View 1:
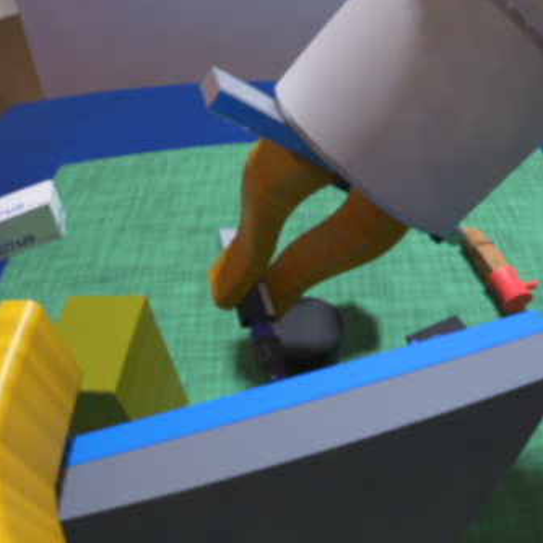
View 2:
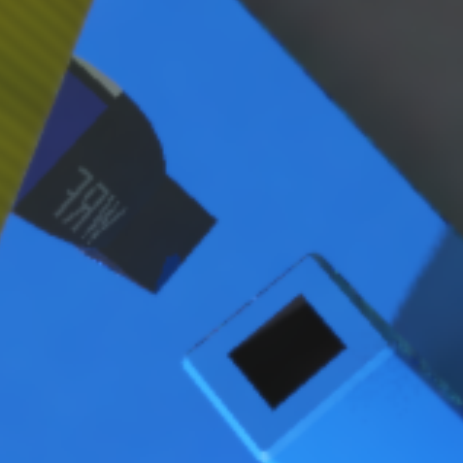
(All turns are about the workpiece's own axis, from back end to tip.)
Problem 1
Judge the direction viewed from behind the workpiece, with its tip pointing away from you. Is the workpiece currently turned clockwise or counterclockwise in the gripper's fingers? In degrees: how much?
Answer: Clockwise, 26°
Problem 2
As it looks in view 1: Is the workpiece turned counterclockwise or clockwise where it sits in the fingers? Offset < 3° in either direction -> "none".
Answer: Counterclockwise
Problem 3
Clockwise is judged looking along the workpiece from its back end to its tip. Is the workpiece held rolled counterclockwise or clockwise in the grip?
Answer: Clockwise
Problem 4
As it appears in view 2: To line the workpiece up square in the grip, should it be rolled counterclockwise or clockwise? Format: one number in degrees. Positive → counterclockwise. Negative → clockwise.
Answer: 26
